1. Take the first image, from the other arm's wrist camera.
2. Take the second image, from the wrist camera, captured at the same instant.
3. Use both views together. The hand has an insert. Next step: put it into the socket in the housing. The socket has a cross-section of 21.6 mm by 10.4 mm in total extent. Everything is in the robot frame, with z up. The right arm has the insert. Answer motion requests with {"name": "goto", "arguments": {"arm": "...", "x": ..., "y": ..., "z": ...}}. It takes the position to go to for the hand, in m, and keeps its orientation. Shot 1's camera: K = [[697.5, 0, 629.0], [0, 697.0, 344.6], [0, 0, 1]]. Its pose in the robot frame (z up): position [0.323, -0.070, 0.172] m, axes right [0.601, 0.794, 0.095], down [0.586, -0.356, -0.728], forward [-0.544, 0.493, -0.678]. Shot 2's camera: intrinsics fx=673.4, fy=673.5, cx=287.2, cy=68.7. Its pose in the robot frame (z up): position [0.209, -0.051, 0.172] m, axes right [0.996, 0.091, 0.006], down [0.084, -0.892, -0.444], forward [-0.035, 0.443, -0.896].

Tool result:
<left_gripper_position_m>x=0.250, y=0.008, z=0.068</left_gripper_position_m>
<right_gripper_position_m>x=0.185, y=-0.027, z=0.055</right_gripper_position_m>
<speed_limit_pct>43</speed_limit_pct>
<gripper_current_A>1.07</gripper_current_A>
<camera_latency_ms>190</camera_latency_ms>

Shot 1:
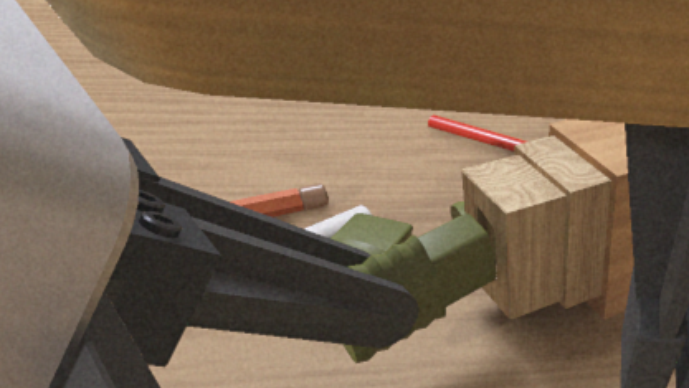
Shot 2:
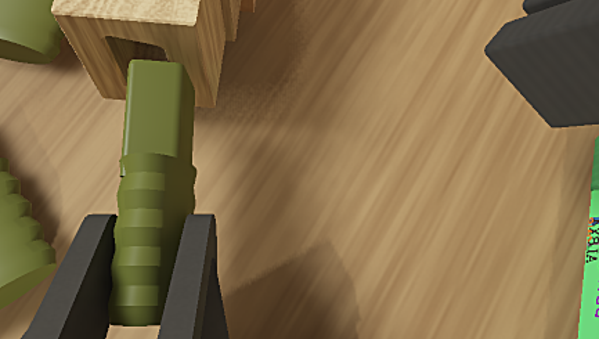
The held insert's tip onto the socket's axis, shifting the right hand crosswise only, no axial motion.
{"name": "goto", "arguments": {"arm": "right", "x": 0.179, "y": -0.027, "z": 0.051}}
